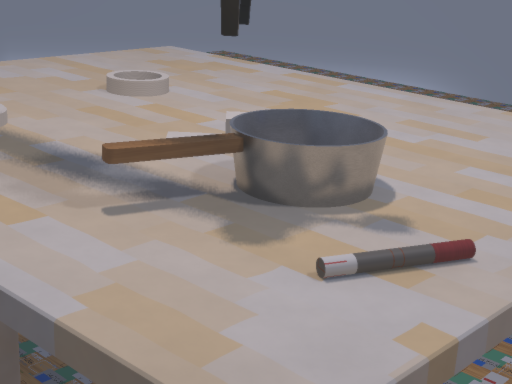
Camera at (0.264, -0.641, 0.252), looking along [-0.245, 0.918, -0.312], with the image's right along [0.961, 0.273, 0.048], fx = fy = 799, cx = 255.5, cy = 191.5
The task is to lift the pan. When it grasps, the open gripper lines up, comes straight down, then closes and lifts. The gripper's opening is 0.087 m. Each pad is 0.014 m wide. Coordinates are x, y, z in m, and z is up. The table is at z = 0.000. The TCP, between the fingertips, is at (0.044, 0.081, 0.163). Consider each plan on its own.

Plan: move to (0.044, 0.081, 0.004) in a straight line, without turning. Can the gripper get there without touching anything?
No

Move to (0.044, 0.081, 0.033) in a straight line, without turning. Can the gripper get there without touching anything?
No
